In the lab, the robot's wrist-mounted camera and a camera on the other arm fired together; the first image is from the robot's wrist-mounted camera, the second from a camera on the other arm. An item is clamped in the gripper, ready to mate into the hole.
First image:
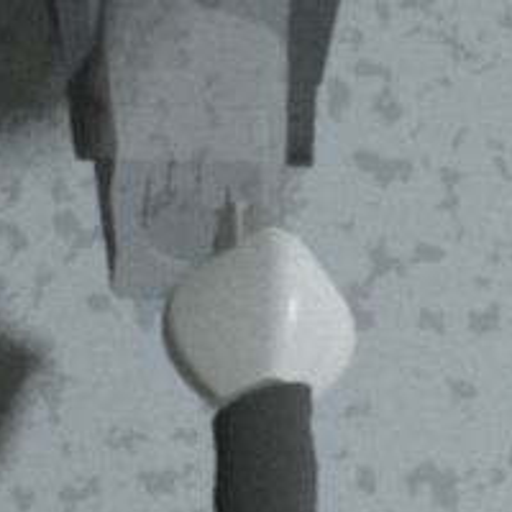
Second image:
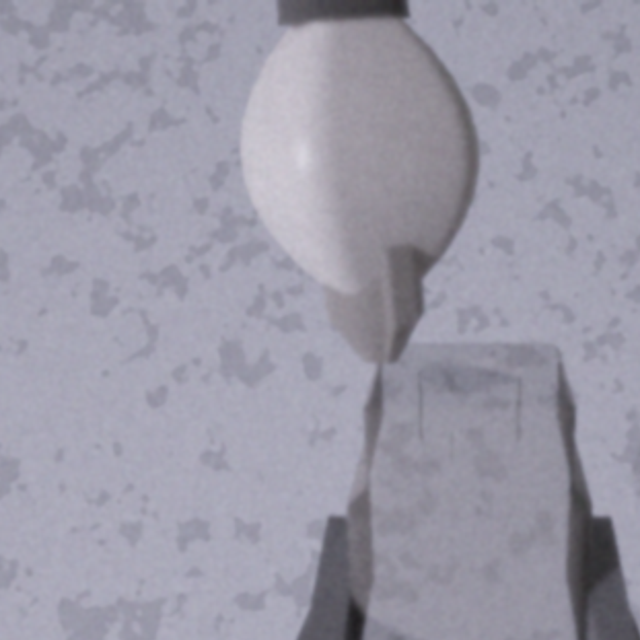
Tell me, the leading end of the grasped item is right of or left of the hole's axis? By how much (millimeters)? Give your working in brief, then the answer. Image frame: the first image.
Tip at (253, 216), hole at (184, 234)
Gap along the axis ≈ 2.3 mm
Pushed straight in, it lands at (254, 198)
Its miss has a component of 67.3 px right
Scale that way ≈ 11.24 px/mm
Offset = 67.3 / 11.24 = 6.0 mm
=> Right, 6.0 mm

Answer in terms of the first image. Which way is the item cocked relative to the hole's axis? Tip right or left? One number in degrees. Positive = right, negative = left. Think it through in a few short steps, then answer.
Tip at (253, 216)
30 mm back along its center line: (264, 492)
If it were straight, that would be at (239, 493)
The difference has a component of 24.9 px right
At about 13.41 px/mm, that's 24.9 / 13.41 = 1.9 mm
Its back end leans asin(1.9 / 30) = 4° that way, so its tip points left
=> -4

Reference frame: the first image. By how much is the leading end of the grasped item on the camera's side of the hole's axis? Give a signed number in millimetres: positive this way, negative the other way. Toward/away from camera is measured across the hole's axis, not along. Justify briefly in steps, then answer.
The first image: tip at (253, 216), hole at (184, 234)
The second image: tip at (380, 357), hole at (469, 371)
Let g be the gap along the axis, d the offset away from the first image's camera, and s the offset to the right in the first image
s ≈ 6.0 mm
In the first image it looks -2.2 mm out along the axis: 0.67 g + 0.74 d - 0.03 s = -2.2
In the second image it looks 1.0 mm out along the axis: 0.96 g + 0.29 d + 0.02 s = 1.0
Solving: g = 2.4 mm, d = -4.9 mm
=> 4.9

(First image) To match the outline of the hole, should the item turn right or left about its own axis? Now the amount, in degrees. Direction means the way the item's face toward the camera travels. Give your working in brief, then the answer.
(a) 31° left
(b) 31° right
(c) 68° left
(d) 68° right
Across its tip, its midline runs from (239, 223) to (267, 209)
Matched to the hole, that would run from (237, 216) to (269, 216)
So it's rolled about 31° left
=> b
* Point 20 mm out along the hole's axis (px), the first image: (169, 403)
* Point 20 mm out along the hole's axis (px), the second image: (469, 87)
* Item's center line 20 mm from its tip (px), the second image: (349, 51)
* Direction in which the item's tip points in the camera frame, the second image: [0.06, 0.91, 0.42]
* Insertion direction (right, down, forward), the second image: [0.00, 0.91, 0.41]
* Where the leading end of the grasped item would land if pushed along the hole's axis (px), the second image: (381, 388)

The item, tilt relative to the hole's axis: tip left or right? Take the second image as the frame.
Right
